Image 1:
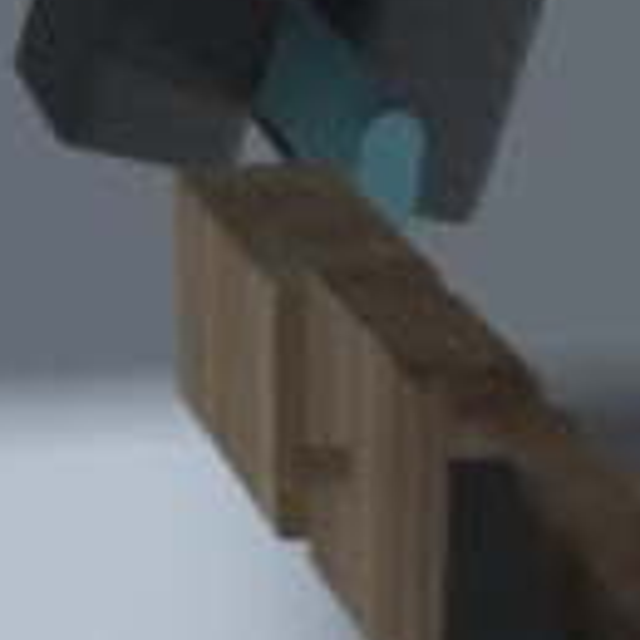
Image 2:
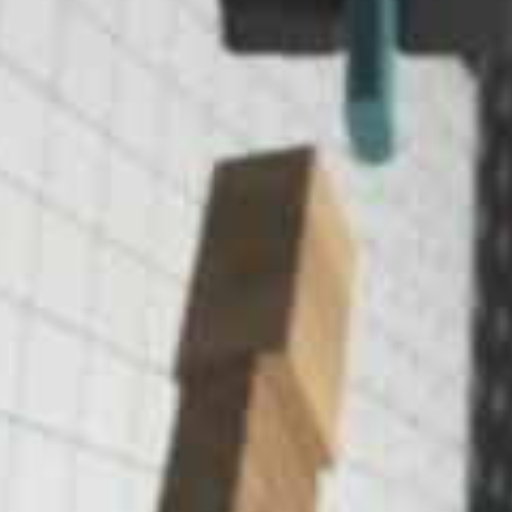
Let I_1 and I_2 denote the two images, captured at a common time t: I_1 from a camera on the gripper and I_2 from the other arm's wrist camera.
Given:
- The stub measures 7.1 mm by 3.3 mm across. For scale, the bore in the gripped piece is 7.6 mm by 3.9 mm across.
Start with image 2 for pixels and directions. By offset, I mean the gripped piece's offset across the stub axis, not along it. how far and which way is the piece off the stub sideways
6 mm left
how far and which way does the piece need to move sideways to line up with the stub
6 mm right
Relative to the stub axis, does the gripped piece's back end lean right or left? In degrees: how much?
3.2° left
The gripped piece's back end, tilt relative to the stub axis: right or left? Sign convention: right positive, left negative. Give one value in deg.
-3.2
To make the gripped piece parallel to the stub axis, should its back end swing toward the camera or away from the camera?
Away
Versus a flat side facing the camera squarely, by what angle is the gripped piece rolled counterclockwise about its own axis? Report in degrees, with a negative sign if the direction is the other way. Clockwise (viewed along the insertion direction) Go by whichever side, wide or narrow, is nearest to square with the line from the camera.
23.5
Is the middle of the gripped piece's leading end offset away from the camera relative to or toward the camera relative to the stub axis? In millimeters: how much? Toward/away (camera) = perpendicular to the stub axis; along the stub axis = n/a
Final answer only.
6 mm away
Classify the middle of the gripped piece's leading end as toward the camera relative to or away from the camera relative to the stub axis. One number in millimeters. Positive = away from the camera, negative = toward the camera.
6
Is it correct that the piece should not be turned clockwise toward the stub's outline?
No
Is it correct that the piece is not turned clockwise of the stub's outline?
Yes
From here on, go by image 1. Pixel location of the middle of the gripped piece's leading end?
(251, 276)
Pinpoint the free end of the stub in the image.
(388, 177)
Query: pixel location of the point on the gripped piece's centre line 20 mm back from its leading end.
(352, 396)
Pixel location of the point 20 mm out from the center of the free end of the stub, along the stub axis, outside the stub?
(512, 329)
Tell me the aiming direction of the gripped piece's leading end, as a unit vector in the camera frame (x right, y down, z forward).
[-0.18, -0.22, 0.96]
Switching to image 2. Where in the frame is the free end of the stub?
(369, 133)
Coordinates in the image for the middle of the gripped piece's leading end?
(286, 207)
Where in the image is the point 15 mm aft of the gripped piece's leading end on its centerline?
(266, 347)
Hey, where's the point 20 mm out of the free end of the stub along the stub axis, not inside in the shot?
(368, 342)
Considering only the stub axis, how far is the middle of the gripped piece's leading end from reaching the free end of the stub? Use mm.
2 mm
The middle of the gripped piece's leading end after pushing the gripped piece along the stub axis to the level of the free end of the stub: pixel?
(287, 186)
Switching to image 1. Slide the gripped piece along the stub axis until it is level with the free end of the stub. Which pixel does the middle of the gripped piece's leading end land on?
(240, 259)
